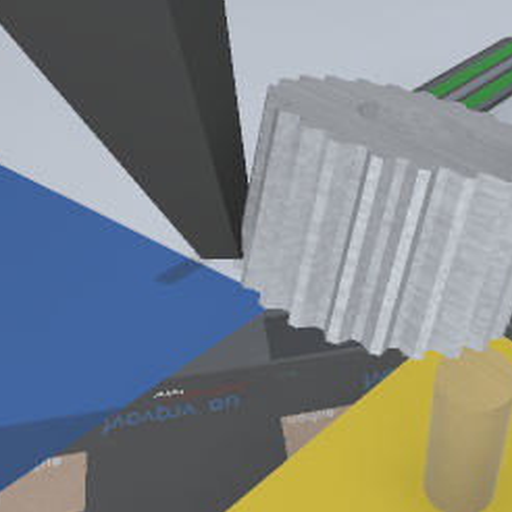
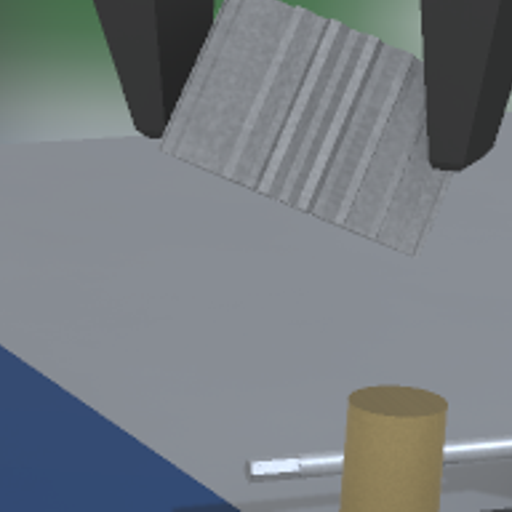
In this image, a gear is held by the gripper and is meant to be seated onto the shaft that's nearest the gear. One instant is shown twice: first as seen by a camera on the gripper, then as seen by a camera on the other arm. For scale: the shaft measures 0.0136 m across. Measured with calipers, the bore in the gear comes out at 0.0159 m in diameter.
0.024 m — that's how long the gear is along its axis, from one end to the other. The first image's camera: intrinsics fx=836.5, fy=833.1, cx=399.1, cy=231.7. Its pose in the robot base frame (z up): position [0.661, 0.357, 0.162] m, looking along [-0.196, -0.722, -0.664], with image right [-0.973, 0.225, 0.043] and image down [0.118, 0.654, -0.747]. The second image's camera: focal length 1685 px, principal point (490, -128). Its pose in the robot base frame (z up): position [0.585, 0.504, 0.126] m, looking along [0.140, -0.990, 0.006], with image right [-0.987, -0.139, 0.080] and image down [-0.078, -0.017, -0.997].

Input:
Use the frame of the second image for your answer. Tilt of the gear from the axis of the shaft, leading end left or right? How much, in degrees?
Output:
Left, 19°
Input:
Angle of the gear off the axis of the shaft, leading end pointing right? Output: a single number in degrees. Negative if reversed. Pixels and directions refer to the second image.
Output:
-19
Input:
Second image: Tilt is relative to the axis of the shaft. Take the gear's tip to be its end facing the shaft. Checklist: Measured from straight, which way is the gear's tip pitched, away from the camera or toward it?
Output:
The tip is pitched 12° toward the camera.
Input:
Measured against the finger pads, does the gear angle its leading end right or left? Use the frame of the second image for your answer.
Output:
Left
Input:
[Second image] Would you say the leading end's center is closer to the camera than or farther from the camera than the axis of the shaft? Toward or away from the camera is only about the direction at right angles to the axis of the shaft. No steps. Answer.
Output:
Farther
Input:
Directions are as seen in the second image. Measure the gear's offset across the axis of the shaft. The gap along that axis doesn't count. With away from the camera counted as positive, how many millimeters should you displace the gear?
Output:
-4.0 mm
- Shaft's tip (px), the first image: (476, 376)
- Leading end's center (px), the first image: (374, 281)
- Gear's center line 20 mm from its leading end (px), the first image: (409, 149)
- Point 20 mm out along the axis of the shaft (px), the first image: (490, 291)
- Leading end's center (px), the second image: (287, 204)
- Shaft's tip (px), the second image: (398, 400)
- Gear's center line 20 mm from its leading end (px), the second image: (345, 70)
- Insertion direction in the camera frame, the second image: [-0.08, 1.00, -0.01]
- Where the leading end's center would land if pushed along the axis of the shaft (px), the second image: (273, 384)
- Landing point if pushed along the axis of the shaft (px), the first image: (370, 391)
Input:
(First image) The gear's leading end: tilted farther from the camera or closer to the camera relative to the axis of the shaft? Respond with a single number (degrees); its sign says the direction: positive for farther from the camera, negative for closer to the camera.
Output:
-20
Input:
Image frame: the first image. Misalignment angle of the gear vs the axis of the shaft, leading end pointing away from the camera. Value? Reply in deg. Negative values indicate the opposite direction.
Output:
-20
